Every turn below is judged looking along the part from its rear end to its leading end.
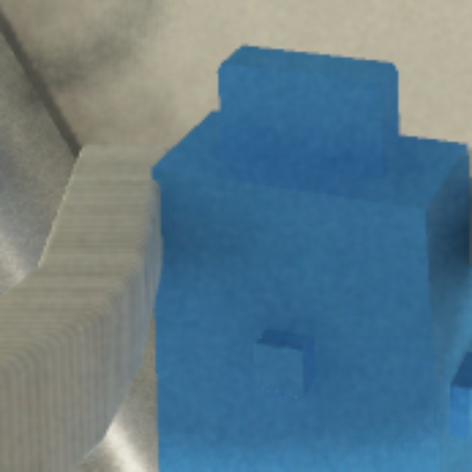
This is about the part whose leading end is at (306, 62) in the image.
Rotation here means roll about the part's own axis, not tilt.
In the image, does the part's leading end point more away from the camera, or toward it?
toward
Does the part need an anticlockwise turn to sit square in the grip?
no
